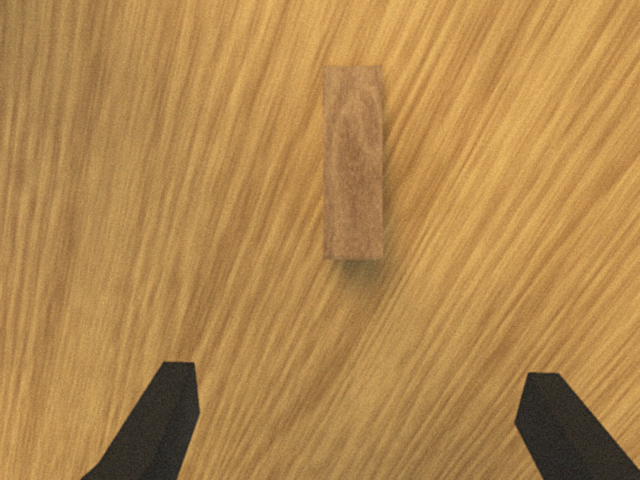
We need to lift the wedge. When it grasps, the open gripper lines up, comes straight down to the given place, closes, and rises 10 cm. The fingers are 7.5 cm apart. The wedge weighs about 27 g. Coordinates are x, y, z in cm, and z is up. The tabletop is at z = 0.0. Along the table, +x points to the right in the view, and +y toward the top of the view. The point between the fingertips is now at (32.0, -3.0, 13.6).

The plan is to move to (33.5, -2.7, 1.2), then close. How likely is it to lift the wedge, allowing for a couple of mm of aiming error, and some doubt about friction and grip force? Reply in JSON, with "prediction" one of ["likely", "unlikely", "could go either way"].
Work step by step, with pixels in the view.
Open fingertips: (296, 205) and (448, 209)
Their height above the table: 1.2 cm
Way in: clear.
The fingers overlap it by 2.4 cm from their tips.
Width at the pads: 2.8 cm
Once gripped, the pads press on it about 5° from head-on.
Weight: about 27 g
Center of mass: (351, 182), 1.3 cm horizontally from the middle of where it's gripped
The pads can hold that.
Answer: {"prediction": "likely"}
